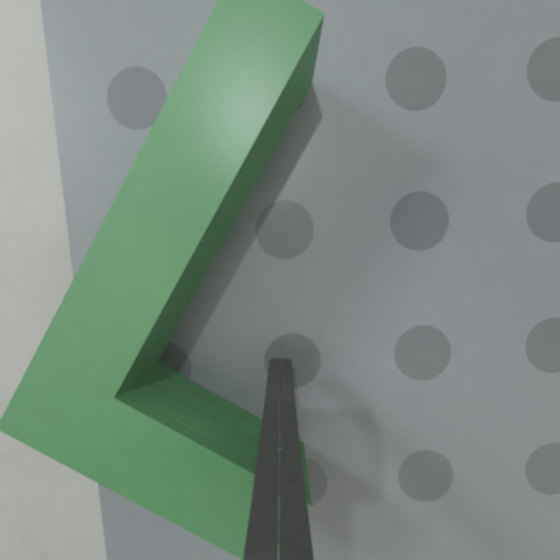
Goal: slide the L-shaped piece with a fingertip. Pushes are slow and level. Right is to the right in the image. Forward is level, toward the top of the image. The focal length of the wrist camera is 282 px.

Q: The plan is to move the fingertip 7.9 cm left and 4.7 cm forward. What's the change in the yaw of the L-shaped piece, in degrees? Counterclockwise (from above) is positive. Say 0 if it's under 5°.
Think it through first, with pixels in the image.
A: The push goes from (280, 361) to (75, 241).
In the image, it goes mostly left.
The center of mass is at (182, 308).
The push's line passes through the center of mass.
Pushing left, through the center of mass, slides it with almost no turn.
Answer: 0
